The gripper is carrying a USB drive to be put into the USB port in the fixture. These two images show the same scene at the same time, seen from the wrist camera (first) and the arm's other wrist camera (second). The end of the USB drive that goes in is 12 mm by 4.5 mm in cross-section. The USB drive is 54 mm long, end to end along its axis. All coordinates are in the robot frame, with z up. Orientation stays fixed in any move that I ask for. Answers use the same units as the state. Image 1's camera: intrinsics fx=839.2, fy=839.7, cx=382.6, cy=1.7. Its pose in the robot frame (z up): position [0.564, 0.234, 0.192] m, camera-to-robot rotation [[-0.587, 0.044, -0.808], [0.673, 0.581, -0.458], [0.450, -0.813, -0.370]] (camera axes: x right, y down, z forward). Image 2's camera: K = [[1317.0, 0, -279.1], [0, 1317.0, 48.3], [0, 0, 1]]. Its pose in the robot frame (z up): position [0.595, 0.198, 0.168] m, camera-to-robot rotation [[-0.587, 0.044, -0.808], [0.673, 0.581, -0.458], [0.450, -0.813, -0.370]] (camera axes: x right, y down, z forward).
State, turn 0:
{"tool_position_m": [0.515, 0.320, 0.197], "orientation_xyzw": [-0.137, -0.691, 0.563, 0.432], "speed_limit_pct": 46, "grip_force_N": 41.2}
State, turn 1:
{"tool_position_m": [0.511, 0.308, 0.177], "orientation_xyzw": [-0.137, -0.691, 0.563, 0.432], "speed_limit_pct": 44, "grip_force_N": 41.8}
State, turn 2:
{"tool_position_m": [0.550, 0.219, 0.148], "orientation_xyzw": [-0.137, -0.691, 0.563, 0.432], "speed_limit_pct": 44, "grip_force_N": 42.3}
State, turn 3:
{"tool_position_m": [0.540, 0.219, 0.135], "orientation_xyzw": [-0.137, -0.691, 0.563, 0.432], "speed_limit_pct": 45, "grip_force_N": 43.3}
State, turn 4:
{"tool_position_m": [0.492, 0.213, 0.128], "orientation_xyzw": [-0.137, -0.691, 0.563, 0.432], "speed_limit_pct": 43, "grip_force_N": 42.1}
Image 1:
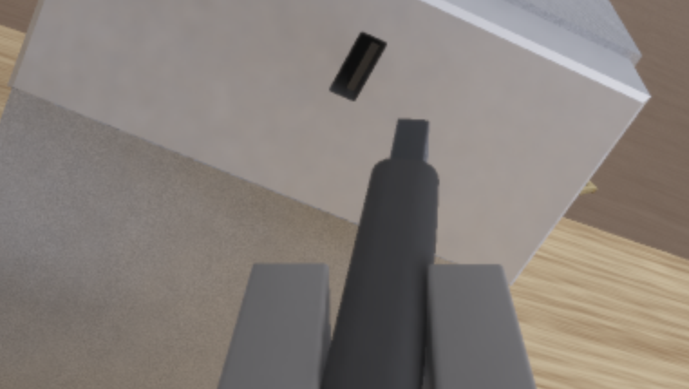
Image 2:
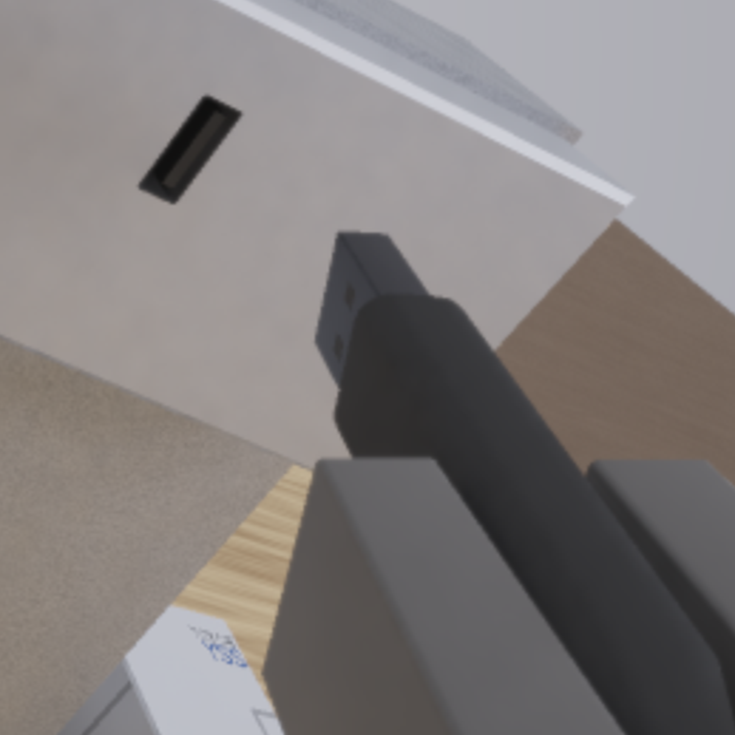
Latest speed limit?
43%

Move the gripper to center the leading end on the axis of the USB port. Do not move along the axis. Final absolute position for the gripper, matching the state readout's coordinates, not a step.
[0.498, 0.207, 0.127]
